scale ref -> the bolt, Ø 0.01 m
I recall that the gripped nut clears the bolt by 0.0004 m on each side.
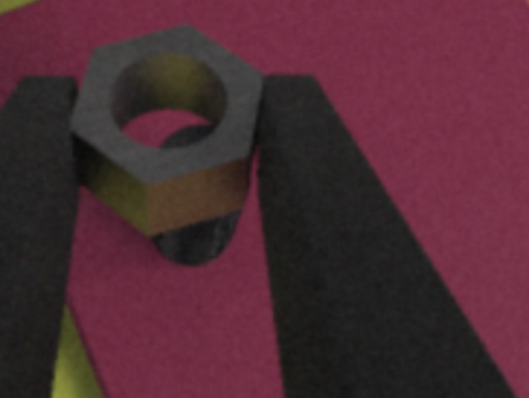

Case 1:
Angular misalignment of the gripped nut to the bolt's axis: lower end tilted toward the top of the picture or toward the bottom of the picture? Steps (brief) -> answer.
Lower end at (168, 154)
10 mm back along its center line: (168, 89)
If it were straight, that would be at (171, 124)
The difference has a component of 36.7 px toward the top of the picture
At about 10.88 px/mm, that's 36.7 / 10.88 = 3.4 mm
Its top leans asin(3.4 / 10) = 20° that way, so its lower end points toward the bottom of the picture
Answer: Down

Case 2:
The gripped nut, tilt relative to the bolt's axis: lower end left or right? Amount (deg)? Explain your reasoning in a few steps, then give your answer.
Lower end at (168, 154)
10 mm back along its center line: (168, 89)
If it were straight, that would be at (171, 124)
The difference has a component of 3.8 px left
At about 11.37 px/mm, that's 3.8 / 11.37 = 0.3 mm
Its top leans asin(0.3 / 10) = 2° that way, so its lower end points right
Answer: Right, 2°

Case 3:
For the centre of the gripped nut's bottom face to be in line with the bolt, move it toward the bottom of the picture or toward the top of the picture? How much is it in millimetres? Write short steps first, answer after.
Lower end at (168, 154), bolt at (201, 170)
Gap along the axis ≈ 3.0 mm
Pushed straight on, it lands at (167, 163)
Its miss has a component of 7.1 px toward the top of the picture
Scale that way ≈ 10.09 px/mm
Offset = 7.1 / 10.09 = 0.7 mm
Answer: Down, 0.7 mm

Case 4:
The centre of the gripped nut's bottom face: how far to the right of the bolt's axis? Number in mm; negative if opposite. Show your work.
Lower end at (168, 154), bolt at (201, 170)
Gap along the axis ≈ 3.0 mm
Pushed straight on, it lands at (167, 163)
Its miss has a component of 33.9 px left
Scale that way ≈ 10.35 px/mm
Offset = 33.9 / 10.35 = 3.3 mm
Answer: -3.3

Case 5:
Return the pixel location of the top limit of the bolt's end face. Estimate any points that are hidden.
(201, 123)

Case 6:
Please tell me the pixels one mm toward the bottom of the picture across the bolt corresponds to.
10.1

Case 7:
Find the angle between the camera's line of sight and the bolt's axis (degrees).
15°

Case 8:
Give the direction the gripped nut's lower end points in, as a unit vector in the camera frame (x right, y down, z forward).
[-0.01, 0.66, 0.75]
